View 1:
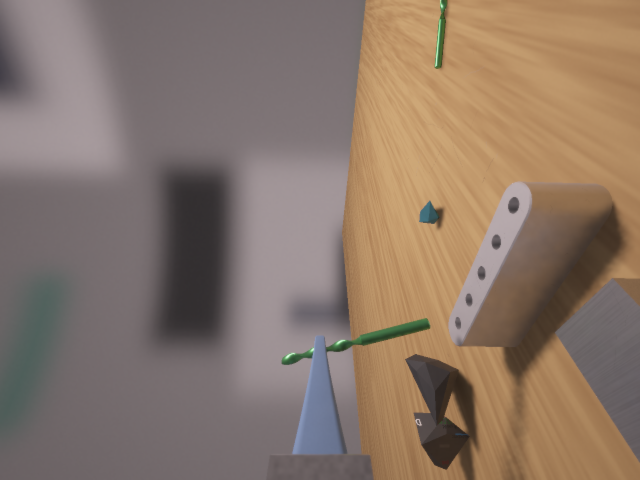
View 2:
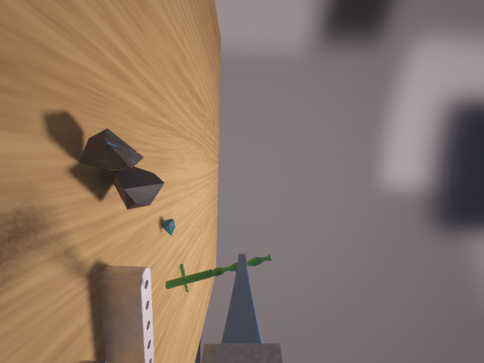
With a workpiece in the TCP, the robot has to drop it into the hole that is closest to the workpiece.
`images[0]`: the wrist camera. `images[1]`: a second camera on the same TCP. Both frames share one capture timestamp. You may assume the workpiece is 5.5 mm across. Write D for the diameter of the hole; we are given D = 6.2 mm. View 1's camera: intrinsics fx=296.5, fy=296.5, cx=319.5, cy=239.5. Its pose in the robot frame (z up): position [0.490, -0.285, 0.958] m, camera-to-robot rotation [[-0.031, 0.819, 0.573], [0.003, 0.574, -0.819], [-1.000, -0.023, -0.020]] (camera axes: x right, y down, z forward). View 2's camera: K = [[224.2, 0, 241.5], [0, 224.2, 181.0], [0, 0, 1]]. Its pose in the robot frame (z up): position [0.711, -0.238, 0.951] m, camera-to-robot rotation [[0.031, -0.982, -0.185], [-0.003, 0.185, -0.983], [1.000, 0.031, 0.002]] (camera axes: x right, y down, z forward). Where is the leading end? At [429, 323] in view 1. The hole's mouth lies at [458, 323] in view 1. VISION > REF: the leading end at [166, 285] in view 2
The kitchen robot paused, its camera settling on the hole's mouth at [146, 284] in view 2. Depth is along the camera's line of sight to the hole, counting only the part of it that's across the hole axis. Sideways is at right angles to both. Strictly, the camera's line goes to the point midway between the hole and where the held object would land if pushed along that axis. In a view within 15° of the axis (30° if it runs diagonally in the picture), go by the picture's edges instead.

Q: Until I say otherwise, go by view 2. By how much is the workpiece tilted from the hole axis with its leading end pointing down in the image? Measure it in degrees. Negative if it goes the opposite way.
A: 14

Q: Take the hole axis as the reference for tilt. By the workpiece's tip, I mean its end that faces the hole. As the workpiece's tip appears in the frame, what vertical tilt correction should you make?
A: Tip tilted up

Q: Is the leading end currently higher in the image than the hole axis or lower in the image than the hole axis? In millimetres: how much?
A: 0.0 mm

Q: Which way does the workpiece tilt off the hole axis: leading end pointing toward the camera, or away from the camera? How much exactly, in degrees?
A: away, 15°

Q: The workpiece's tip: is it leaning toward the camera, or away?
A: away

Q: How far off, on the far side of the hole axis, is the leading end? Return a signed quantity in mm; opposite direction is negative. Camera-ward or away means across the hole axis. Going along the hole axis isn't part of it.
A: -0.2

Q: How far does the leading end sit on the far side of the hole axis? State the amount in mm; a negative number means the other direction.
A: -0.2
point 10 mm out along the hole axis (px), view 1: [438, 322]
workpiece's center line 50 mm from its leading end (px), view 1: [332, 347]
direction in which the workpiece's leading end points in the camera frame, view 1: [0.95, -0.29, -0.13]
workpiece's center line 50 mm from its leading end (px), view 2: [232, 267]
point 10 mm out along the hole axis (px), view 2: [160, 284]
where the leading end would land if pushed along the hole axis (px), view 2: [146, 284]
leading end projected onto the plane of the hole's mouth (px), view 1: [458, 323]

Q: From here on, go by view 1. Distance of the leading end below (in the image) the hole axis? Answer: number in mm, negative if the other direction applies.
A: 0.2

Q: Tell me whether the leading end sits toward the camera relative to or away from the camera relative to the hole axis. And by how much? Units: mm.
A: 0.0 mm
